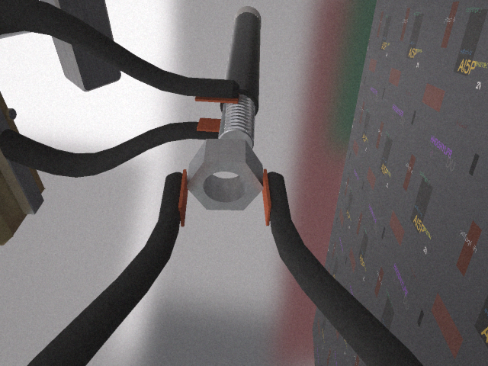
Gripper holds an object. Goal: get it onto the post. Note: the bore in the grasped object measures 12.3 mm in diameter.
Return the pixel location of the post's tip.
(235, 144)
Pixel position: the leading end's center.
(226, 163)
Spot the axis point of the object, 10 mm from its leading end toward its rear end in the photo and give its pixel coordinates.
(224, 187)
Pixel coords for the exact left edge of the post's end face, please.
(217, 142)
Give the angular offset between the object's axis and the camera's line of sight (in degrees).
41 degrees
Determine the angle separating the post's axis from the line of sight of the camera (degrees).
37 degrees
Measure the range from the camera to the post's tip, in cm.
12.0 cm
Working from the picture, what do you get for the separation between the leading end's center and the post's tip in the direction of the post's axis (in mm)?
9.9 mm
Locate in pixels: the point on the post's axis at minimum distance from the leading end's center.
(233, 164)
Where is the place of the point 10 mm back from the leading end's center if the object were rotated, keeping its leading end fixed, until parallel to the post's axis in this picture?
(223, 186)
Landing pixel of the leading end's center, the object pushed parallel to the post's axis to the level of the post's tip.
(228, 144)
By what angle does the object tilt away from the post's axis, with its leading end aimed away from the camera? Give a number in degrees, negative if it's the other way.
-2
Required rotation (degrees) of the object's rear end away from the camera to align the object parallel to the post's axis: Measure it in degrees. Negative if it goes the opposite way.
-2
